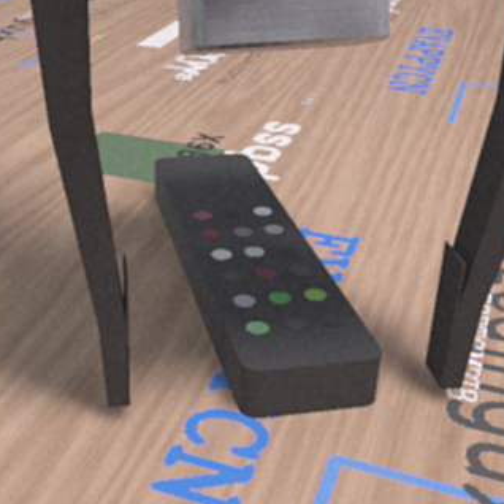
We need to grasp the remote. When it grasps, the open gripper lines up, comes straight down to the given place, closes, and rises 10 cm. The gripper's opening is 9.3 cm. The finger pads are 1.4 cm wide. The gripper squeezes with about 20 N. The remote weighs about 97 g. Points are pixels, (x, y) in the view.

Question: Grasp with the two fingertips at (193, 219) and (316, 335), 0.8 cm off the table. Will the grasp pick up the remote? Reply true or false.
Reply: false
